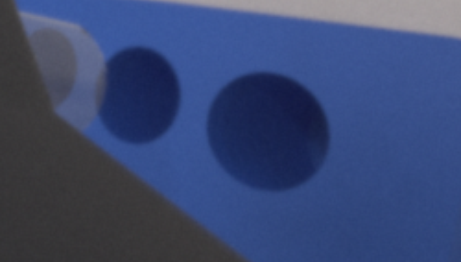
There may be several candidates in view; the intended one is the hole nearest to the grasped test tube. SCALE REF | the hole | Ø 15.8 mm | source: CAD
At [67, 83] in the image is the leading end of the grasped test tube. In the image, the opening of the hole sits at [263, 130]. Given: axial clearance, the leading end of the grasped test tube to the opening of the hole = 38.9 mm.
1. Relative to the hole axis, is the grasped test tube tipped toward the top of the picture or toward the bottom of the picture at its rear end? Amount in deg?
Up, 2°

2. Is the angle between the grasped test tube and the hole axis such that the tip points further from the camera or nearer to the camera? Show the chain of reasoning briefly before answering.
If it were straight, the grasped test tube would be seen about 45° from end-on
It's seen about 52° from end-on
Its rear end leans 52 - 45 = 7° further from the camera, so its tip points nearer to the camera
Final answer: Nearer

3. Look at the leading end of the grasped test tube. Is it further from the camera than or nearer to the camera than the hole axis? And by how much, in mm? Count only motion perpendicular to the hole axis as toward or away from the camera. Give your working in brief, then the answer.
Tip at [67, 83], hole at [263, 130]
Gap along the axis ≈ 38.9 mm
Pushed straight in, it lands at [300, 123]
Its miss has a component of 35.8 px nearer to the camera
Scale that way ≈ 8.22 px/mm
Offset = 35.8 / 8.22 = 4.4 mm
Final answer: Nearer, 4.4 mm

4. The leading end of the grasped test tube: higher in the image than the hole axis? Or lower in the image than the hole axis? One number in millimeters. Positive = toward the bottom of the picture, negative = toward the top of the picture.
-1.7
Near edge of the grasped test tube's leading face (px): [105, 88]
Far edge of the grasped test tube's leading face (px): [34, 78]
